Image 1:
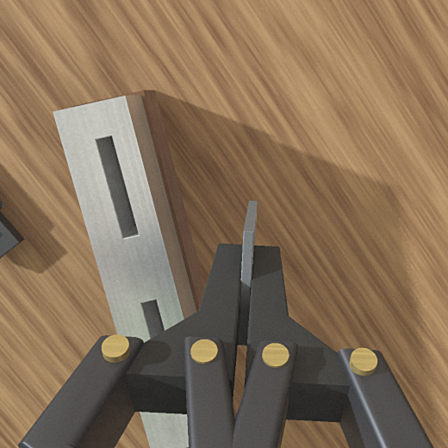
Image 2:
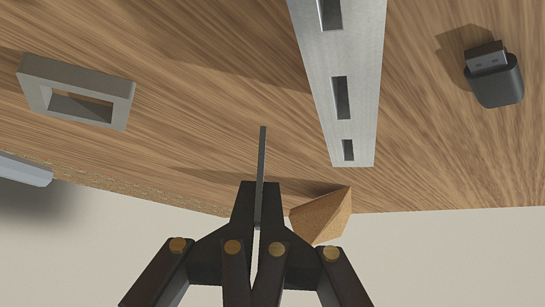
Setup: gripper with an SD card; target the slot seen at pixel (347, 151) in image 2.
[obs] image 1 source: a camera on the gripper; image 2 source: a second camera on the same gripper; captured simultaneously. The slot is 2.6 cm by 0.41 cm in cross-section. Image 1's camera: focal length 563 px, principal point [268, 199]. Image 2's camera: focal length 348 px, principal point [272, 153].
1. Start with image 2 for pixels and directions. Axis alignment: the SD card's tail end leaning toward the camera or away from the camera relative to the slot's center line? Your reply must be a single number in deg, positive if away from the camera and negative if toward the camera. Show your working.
If it were straight, the SD card would be seen about 69° from end-on
It's seen about 69° from end-on
Its tail end leans 69 - 69 = 0°
So: 0
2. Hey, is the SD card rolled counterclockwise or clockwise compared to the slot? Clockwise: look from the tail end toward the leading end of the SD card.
clockwise
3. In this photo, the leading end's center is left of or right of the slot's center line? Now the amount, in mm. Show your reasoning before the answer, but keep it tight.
Leading end at [263, 138], slot at [347, 151]
Gap along the axis ≈ 2.2 mm
Pushed straight in, it lands at [263, 133]
Its miss has a component of 84.7 px left
Scale that way ≈ 2.59 px/mm
Offset = 84.7 / 2.59 = 32.7 mm
So: left, 32.7 mm
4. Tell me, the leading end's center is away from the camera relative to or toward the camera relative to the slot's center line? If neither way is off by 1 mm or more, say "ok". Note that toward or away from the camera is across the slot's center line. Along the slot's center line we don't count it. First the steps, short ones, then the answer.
Image 2: leading end at [263, 138], slot at [347, 151]
Image 1: leading end at [250, 246], slot at [117, 188]
Let g be the gap along the axis, d the offset away from image 2's camera, and s the offset to the right in image 2
s ≈ -32.8 mm
In image 2 it looks -4.8 mm out along the axis: 0.94 g + 0.33 d + 0.04 s = -4.8
In image 1 it looks 31.3 mm across the axis (down is positive): -0.85 d - 0.52 s = 31.3
Solving: g = 2.2 mm, d = -16.8 mm
So: toward
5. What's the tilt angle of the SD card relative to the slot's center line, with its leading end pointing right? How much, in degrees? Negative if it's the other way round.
-1
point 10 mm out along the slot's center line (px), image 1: [107, 195]
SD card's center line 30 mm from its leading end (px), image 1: [246, 286]
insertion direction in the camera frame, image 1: [-0.02, -0.19, 0.98]
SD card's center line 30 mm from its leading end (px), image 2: [257, 220]
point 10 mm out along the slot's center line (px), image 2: [347, 175]
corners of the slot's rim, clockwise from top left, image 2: [340, 139], [352, 139], [353, 161], [344, 161]
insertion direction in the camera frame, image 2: [0.07, -0.94, 0.32]
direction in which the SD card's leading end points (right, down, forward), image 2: [0.05, -0.95, 0.32]
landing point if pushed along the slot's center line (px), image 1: [250, 244]
